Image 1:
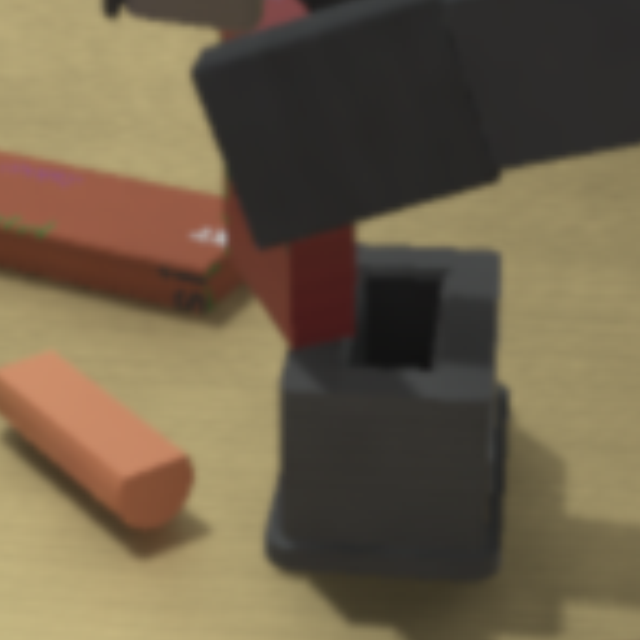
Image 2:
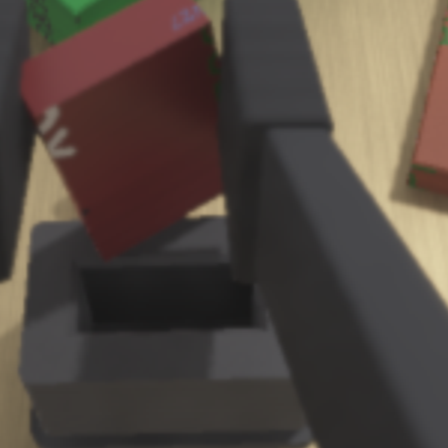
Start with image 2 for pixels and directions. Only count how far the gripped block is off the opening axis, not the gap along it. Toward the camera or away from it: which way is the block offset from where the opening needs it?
Away
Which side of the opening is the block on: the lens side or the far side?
the far side
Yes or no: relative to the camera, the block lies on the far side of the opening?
Yes
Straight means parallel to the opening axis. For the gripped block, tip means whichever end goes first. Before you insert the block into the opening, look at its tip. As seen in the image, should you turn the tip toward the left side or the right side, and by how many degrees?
The left side, 7 degrees
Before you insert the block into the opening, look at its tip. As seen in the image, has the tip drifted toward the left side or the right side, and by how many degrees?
The right side, 7 degrees
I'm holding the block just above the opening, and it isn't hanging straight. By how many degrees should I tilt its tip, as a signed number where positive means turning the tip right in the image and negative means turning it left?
-7°
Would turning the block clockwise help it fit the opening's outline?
Yes.
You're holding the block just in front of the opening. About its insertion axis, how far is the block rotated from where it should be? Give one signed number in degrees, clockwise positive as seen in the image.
-28°
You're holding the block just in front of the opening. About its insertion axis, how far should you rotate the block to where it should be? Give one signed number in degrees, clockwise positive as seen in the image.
+28°
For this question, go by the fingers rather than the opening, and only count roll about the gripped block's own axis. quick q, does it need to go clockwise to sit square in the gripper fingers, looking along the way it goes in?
yes
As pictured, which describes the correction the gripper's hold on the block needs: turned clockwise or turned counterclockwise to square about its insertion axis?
It needs to be turned clockwise.
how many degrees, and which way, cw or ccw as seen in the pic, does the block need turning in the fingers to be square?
28° cw
